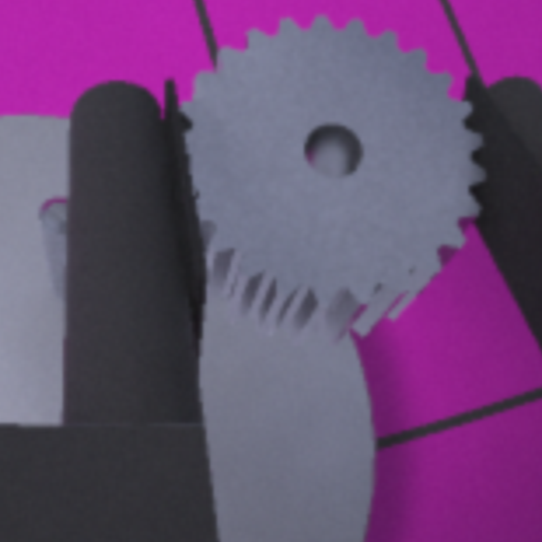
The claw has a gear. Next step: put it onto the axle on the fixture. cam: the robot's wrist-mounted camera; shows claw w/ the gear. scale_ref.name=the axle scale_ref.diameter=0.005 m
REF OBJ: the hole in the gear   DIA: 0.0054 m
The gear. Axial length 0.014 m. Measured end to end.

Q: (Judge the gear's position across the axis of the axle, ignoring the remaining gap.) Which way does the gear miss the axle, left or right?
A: right
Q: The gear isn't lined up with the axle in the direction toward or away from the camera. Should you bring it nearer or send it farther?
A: Farther
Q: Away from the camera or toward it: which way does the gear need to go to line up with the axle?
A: away
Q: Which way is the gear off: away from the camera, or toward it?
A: toward
